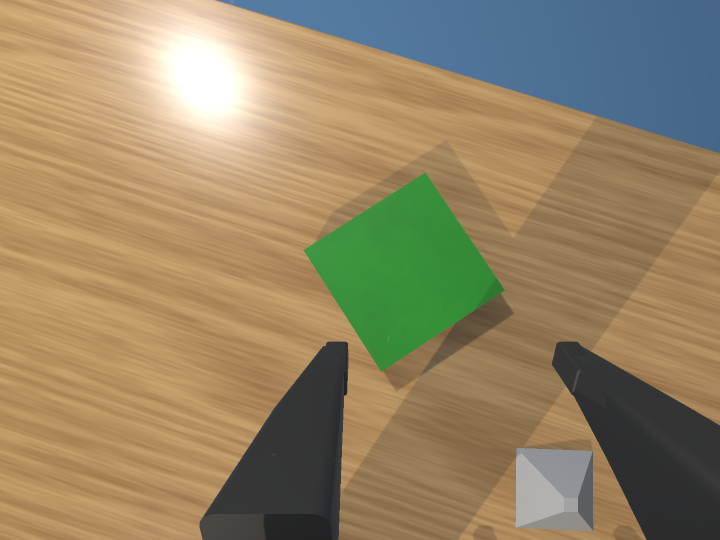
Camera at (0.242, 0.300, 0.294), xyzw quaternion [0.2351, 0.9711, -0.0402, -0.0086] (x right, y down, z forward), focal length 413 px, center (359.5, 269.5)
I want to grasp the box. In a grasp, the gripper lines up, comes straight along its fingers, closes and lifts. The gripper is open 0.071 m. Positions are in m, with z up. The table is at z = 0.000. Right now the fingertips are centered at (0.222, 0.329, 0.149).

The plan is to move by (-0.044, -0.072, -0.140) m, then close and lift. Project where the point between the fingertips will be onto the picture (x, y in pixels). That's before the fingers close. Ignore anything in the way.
(414, 208)

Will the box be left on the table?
Yes
